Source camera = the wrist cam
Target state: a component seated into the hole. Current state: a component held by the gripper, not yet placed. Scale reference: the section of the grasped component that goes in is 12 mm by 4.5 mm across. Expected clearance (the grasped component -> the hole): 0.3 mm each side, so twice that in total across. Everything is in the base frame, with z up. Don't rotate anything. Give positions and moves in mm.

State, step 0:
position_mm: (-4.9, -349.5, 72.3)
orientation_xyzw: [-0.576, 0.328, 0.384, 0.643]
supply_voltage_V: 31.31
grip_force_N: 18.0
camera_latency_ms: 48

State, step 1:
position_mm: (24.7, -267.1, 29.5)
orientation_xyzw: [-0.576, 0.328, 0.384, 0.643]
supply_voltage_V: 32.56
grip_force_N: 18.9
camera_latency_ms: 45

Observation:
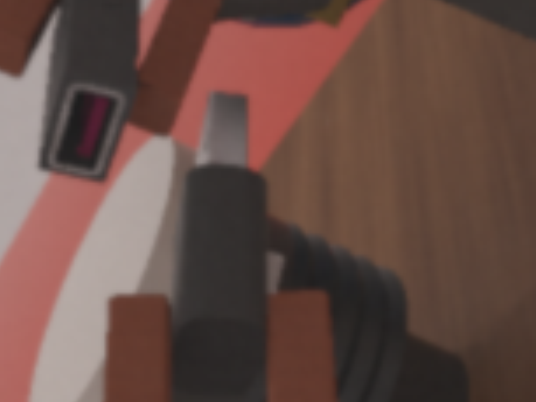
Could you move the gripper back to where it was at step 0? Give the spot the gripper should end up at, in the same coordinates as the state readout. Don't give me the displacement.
(-4.9, -349.5, 72.3)

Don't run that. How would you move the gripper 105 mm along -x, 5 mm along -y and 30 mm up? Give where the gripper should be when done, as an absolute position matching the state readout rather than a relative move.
(-80.3, -272.1, 59.5)
